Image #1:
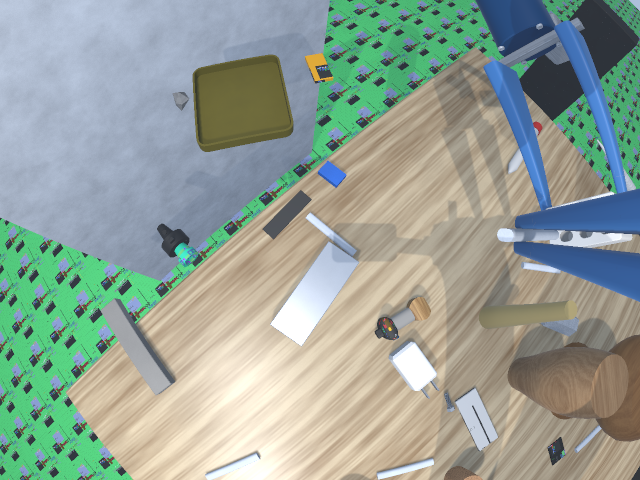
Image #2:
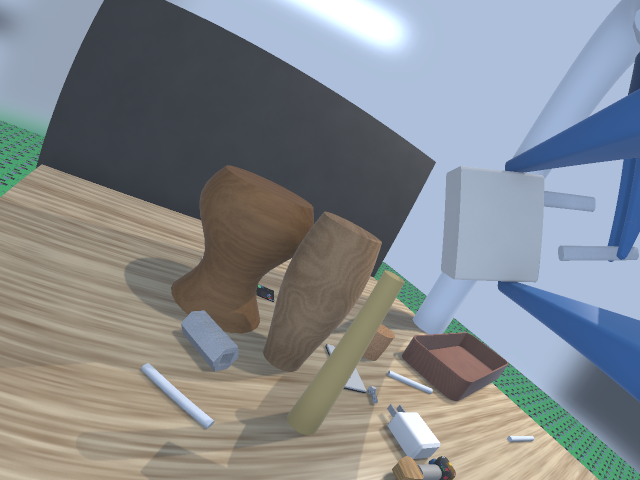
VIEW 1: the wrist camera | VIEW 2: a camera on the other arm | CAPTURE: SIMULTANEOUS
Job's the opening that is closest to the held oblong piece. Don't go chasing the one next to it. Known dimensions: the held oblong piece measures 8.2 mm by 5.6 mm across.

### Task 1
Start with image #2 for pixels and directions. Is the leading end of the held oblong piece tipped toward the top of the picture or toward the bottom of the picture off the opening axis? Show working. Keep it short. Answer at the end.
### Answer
Leading end at (560, 253)
50 mm back along its center line: (623, 253)
If it were straight, that would be at (624, 256)
The difference has a component of 3.3 px toward the top of the picture
At about 1.71 px/mm, that's 3.3 / 1.71 = 1.9 mm
Its rear end leans asin(1.9 / 50) = 2° that way, so its leading end points toward the bottom of the picture
Answer: down
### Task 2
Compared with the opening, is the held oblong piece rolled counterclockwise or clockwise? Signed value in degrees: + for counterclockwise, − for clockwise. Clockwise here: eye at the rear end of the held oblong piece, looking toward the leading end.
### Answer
-16
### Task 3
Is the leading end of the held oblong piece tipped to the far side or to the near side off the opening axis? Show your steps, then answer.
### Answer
Leading end at (560, 253)
50 mm back along its center line: (623, 253)
If it were straight, that would be at (624, 256)
The difference has a component of 1.6 px to the far side
At about 1.03 px/mm, that's 1.6 / 1.03 = 1.6 mm
Its rear end leans asin(1.6 / 50) = 2° that way, so its leading end points to the near side
Answer: near side
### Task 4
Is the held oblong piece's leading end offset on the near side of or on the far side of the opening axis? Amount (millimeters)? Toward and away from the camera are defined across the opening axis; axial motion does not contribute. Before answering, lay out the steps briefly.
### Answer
Image #2: leading end at (560, 253), opening at (522, 251)
Image #1: leading end at (552, 234), opening at (566, 236)
Let g be the gap along the axis, d the offset away from image #2's camera, and s the offset downward in image #2
s ≈ -0.4 mm
In image #2 it looks 21.8 mm out along the axis: 0.89 g - 0.45 d = 21.8
In image #1 it looks -0.3 mm across the axis (down is positive): 0.99 d + 0.16 s = -0.3
Solving: g = 24.4 mm, d = -0.2 mm
Answer: near side, 0.2 mm
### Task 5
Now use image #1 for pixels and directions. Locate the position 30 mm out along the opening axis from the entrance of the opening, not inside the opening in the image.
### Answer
(548, 234)
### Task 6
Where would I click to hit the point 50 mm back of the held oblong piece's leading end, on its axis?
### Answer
(517, 235)
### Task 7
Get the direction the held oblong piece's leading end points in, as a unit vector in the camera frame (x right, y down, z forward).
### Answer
[0.85, -0.02, 0.53]
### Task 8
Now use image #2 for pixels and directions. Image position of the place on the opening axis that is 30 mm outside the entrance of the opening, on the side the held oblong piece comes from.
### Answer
(568, 254)
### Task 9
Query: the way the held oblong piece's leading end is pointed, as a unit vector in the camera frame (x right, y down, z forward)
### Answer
[-1.00, -0.02, 0.08]
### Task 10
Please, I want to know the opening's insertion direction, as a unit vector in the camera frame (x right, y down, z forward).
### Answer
[-0.99, -0.06, 0.11]
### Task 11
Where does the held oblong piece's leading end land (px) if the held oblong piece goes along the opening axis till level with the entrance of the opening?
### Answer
(523, 250)
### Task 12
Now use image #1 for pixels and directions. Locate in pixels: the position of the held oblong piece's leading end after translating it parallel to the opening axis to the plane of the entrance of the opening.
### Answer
(566, 235)
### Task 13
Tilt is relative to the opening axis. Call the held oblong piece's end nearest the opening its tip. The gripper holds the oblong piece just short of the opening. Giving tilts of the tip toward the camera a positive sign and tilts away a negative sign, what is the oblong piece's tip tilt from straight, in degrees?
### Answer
-2°
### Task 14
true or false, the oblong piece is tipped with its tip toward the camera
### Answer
false
